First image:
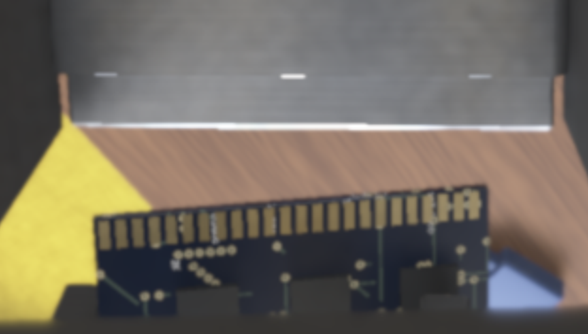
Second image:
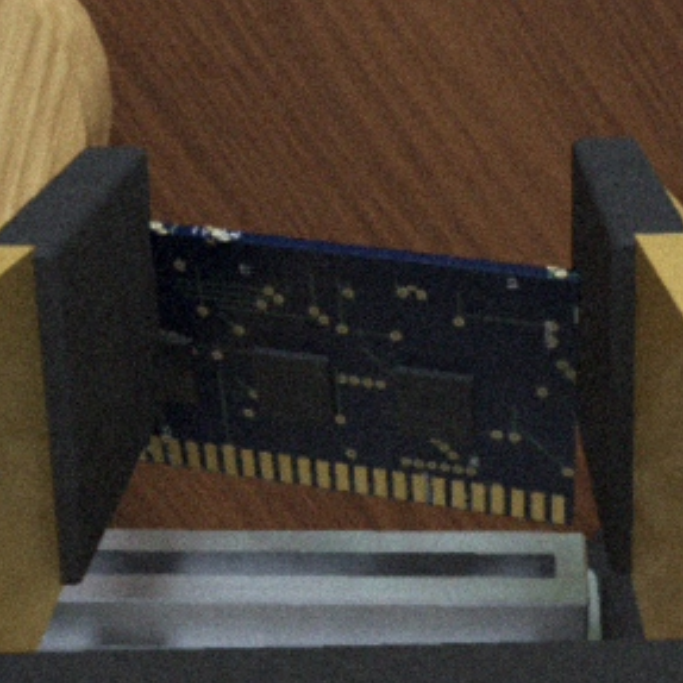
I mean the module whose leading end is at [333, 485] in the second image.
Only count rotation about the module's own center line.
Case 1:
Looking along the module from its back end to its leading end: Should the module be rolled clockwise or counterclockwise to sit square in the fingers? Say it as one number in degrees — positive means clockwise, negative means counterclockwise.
-13.6
